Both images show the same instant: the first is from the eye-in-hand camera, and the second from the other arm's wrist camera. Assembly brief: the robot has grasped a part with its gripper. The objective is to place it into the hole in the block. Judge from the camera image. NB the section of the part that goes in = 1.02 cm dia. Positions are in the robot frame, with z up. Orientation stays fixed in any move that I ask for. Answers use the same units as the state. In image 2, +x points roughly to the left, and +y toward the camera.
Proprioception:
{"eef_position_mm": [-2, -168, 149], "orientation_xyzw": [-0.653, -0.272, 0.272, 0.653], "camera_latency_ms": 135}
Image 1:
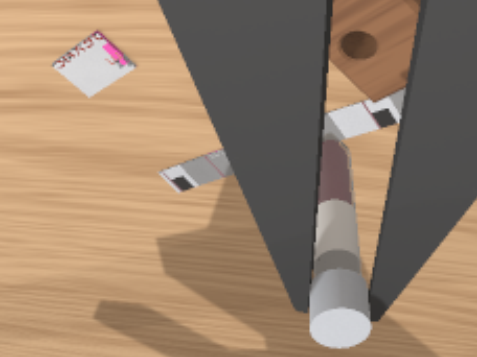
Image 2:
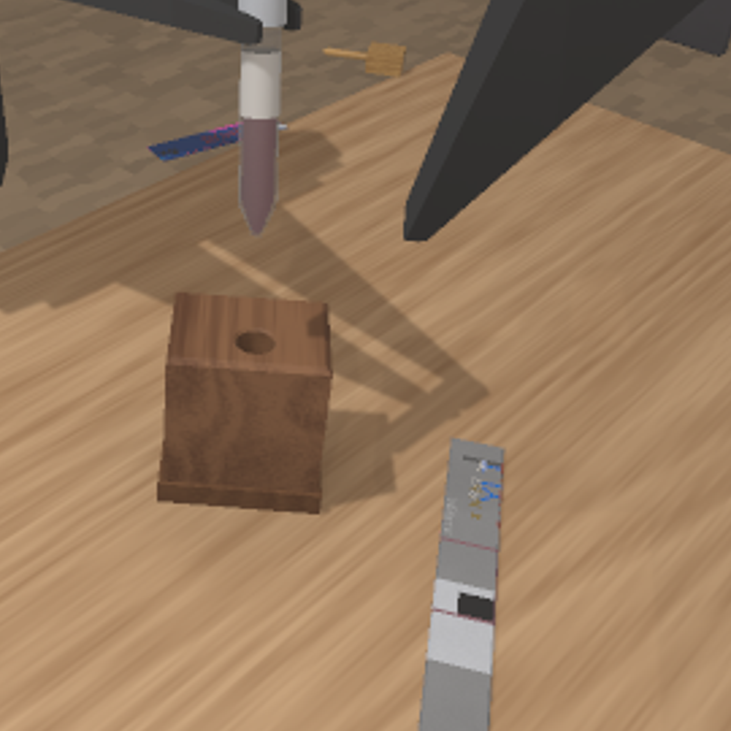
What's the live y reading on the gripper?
-168 mm

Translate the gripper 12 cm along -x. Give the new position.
[-122, -168, 149]
